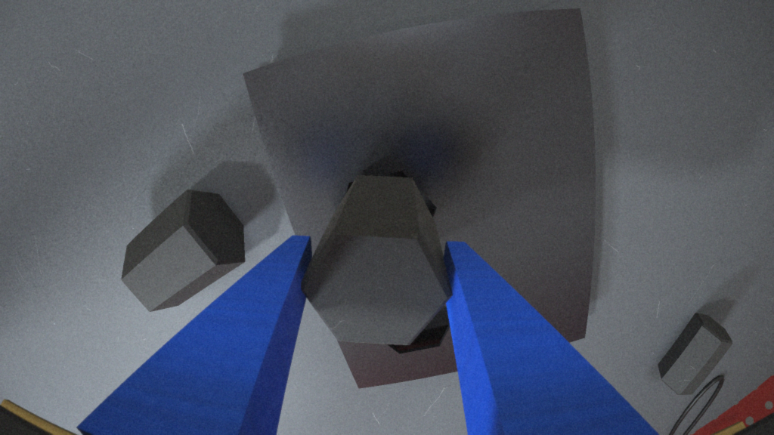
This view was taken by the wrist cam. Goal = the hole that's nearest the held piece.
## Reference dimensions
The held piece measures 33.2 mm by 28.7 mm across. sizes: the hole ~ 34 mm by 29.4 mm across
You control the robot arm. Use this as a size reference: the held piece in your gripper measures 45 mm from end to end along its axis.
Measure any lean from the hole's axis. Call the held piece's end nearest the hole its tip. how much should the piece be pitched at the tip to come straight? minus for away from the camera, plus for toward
+3°
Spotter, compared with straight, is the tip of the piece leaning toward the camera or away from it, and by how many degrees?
Away from the camera, 3°
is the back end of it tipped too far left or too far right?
left
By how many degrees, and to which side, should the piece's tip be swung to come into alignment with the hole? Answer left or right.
3 degrees, left
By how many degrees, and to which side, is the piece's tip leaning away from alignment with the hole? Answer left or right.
3 degrees, right
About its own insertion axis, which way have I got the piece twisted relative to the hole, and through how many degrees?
Clockwise, through 16 degrees.
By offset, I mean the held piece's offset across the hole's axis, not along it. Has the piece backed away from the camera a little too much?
No
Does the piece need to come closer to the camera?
No.
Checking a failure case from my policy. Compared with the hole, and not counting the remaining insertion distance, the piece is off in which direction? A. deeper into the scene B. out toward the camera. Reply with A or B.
B
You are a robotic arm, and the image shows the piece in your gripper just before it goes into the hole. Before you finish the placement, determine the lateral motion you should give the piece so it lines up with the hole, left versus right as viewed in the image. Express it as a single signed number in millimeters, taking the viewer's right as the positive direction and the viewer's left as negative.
+0.8 mm
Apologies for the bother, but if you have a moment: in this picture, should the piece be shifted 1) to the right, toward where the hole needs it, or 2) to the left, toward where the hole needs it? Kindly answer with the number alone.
1
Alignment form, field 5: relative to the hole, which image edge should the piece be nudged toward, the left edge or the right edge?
Right edge
